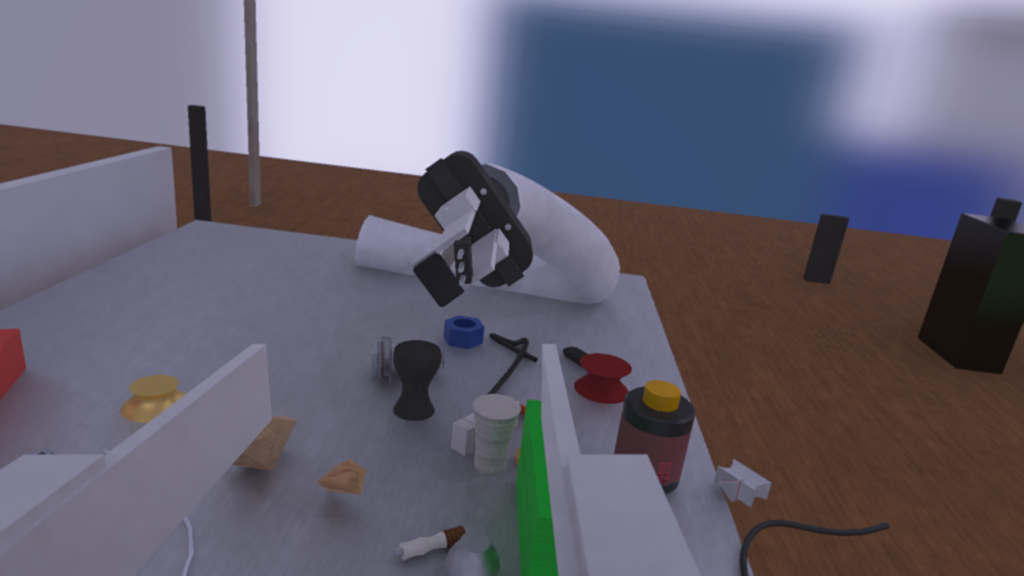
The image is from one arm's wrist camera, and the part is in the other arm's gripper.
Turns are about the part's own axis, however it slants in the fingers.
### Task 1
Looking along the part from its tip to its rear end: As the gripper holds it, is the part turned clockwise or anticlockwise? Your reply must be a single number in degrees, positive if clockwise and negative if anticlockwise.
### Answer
+32
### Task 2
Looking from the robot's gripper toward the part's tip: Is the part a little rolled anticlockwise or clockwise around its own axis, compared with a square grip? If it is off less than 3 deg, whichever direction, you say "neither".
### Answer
anticlockwise
